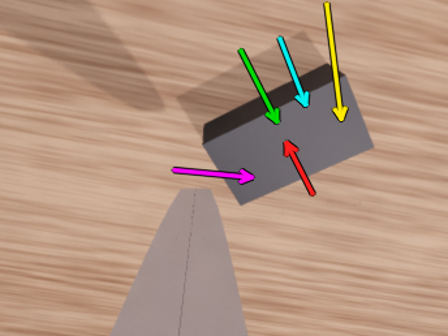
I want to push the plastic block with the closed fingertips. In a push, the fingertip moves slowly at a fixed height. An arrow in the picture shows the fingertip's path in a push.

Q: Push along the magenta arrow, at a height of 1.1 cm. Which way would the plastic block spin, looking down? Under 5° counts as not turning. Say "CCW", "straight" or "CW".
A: CCW
